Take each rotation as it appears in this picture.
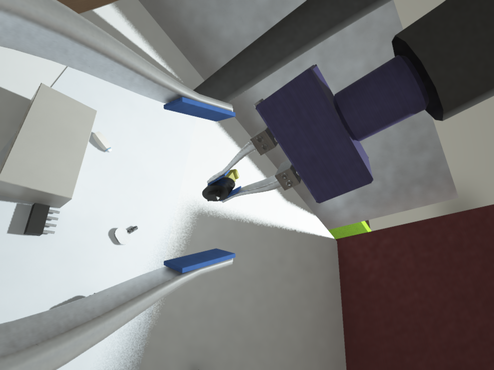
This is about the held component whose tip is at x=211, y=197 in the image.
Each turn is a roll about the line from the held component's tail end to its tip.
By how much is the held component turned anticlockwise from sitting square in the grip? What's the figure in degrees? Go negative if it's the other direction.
-18
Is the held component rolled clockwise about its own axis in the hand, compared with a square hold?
Yes
